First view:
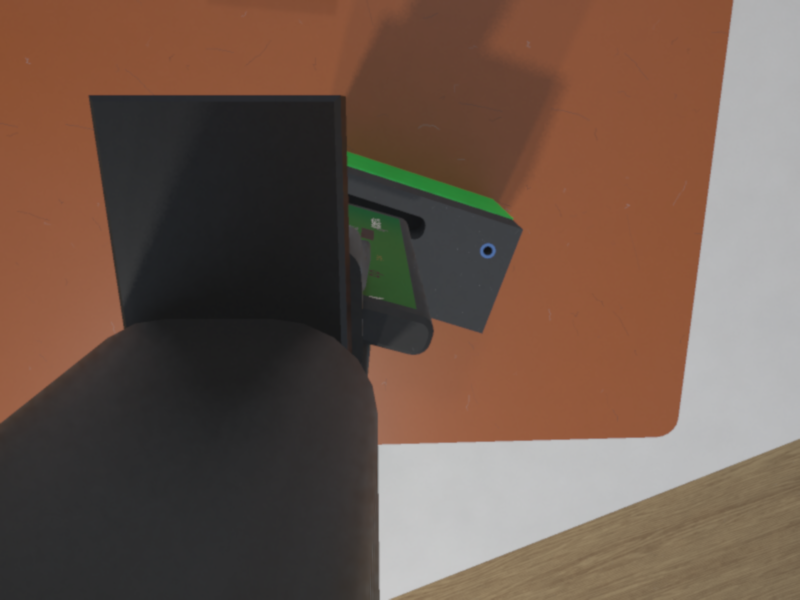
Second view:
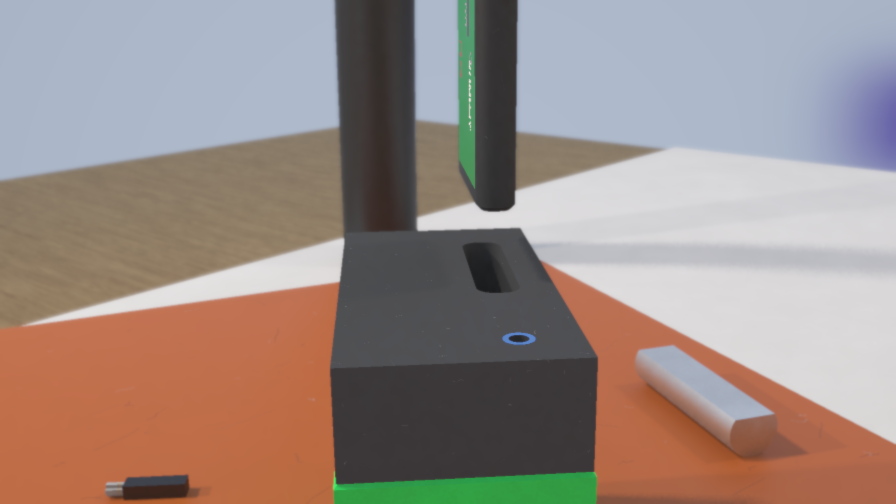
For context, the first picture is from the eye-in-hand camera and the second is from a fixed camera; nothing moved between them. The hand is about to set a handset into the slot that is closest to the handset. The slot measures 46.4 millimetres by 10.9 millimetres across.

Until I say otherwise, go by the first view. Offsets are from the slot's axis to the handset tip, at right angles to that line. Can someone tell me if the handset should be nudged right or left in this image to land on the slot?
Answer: It should be nudged right.
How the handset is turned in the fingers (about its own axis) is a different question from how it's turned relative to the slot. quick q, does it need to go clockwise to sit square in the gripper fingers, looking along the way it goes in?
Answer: no
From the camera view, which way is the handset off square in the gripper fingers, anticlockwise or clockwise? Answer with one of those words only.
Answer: clockwise
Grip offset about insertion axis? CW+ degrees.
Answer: +16.4°
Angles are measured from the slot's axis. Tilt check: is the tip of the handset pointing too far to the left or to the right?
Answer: left
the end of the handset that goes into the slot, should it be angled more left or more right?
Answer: right
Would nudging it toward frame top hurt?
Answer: Yes
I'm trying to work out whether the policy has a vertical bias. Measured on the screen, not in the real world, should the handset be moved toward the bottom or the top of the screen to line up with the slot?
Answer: Bottom
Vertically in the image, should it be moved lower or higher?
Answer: Lower
